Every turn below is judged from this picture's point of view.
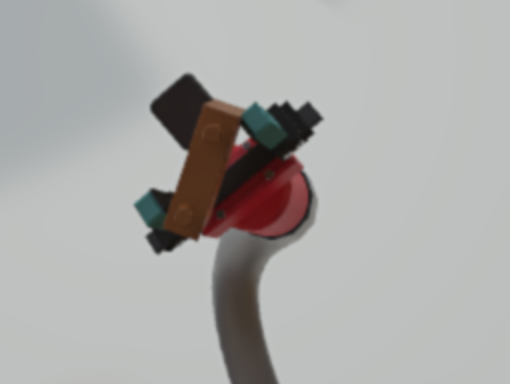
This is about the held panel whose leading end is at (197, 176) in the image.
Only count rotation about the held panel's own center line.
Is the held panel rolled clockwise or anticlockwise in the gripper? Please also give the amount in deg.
Anticlockwise, 30.9°
